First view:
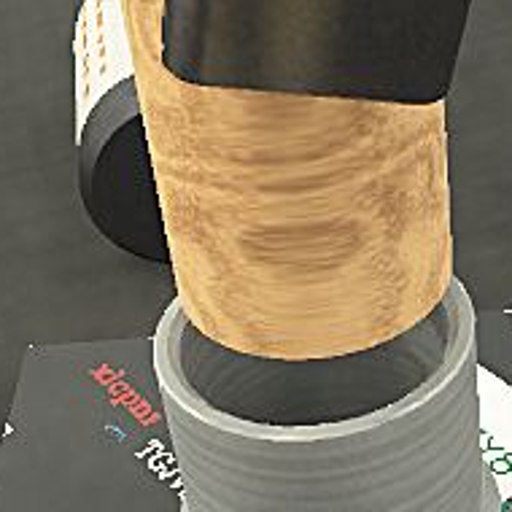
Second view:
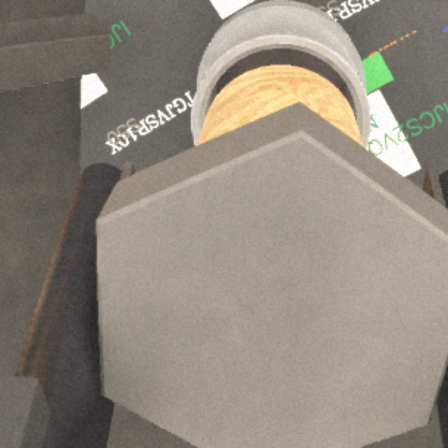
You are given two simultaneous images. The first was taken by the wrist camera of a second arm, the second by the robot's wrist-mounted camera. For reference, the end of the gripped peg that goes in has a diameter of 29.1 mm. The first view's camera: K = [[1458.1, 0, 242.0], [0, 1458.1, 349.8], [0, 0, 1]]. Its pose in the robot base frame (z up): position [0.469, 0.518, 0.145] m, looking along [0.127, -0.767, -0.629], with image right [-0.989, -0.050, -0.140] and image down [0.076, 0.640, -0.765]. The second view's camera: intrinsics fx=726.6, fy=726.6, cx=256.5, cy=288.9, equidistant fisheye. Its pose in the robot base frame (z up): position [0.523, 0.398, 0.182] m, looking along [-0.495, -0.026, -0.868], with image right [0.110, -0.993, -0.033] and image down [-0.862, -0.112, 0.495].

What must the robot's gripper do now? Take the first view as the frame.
Shift the gripped peg 1.1 mm left. Then push it straight in.
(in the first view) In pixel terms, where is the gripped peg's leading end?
x=313, y=270
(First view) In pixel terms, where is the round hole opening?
x=311, y=326
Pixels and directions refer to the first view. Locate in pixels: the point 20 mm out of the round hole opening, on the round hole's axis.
x=289, y=172
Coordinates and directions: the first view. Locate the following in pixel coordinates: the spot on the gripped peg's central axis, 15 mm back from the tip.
x=298, y=150
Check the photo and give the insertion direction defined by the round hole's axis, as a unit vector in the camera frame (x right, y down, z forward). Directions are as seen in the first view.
[0.14, 0.77, 0.63]
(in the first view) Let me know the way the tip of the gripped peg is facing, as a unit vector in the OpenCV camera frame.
[0.13, 0.77, 0.63]
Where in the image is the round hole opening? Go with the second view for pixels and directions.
x=281, y=124
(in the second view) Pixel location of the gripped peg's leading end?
x=280, y=141
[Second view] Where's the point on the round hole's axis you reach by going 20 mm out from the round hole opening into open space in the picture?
x=280, y=157
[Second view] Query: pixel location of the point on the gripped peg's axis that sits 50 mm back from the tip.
x=278, y=269
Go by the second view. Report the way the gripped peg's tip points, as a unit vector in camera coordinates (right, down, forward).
[0.03, -0.50, 0.86]
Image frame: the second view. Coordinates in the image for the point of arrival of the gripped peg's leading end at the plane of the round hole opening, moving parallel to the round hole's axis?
x=280, y=129
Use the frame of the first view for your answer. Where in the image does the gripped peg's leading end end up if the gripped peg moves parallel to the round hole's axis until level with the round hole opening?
x=321, y=325
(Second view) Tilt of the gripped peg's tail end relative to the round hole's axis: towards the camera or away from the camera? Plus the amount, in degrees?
away, 0.4°
